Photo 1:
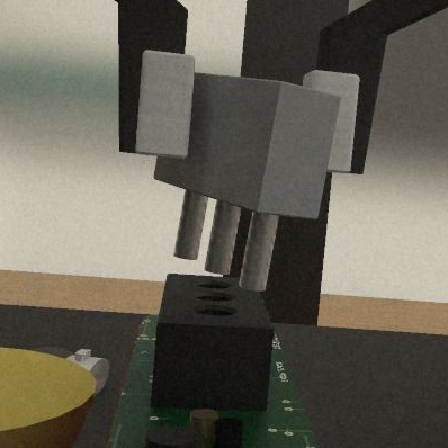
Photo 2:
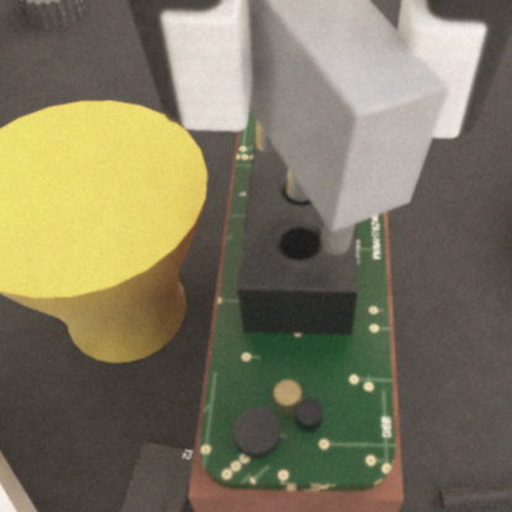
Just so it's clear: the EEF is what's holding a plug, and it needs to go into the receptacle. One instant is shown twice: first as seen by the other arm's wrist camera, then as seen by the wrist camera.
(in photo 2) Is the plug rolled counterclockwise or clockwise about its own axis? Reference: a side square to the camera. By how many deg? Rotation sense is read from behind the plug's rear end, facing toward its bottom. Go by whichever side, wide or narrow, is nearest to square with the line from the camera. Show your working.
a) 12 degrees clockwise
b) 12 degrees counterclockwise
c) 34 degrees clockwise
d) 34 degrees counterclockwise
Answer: Across its bottom, its midline runs from (289, 194) to (311, 186)
Square to the camera, that would run from (287, 188) to (312, 192)
So it's rolled about 34° counterclockwise
Answer: d

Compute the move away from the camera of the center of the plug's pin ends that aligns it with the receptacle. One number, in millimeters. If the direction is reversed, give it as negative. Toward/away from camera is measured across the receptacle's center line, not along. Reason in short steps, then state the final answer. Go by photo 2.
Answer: Photo 2: bottom at (300, 190), receptacle at (302, 187)
Photo 1: bottom at (216, 271), receptacle at (214, 296)
Let g be the gap along the axis, d the offset away from photo 2's camera, and s the offset to the right in photo 2
s ≈ -0.3 mm
In photo 2 it looks -0.4 mm out along the axis: 0.66 g + 0.75 d = -0.4
In photo 1 it looks 4.7 mm out along the axis: 0.98 g + 0.21 d + 0.02 s = 4.7
Solving: g = 6.1 mm, d = -5.9 mm
Answer: 5.9

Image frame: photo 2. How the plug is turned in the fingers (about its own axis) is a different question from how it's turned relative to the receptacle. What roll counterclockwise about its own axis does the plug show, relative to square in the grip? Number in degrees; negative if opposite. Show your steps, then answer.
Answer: Across its bottom, its midline runs from (289, 194) to (311, 186)
Square in the fingers, that would run from (287, 189) to (313, 191)
So it's rolled about 30° counterclockwise
Answer: 30

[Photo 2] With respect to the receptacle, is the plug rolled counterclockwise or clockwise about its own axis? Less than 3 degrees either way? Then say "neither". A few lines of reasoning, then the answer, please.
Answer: Across its bottom, its midline runs from (289, 194) to (311, 186)
Matched to the receptacle, that would run from (287, 189) to (313, 191)
So it's rolled about 30° counterclockwise
Answer: Counterclockwise

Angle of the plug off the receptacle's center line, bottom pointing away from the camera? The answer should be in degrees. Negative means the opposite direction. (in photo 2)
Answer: 0

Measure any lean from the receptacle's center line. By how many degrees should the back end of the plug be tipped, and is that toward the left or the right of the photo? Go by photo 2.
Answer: 5°, toward the left.
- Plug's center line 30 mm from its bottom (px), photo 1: (245, 114)
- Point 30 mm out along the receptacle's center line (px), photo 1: (227, 144)
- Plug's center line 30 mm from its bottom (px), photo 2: (320, 46)
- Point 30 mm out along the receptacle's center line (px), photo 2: (302, 53)
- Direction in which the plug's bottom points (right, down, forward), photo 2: [-0.13, 0.60, 0.79]
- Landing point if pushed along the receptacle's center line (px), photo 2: (300, 212)
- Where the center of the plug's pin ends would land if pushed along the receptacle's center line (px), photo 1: (214, 302)

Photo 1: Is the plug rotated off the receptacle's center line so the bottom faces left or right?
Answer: Left

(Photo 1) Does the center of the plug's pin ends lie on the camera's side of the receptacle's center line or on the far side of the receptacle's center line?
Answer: Camera's side

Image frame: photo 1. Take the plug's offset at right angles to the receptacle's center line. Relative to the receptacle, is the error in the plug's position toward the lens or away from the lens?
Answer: Toward the lens
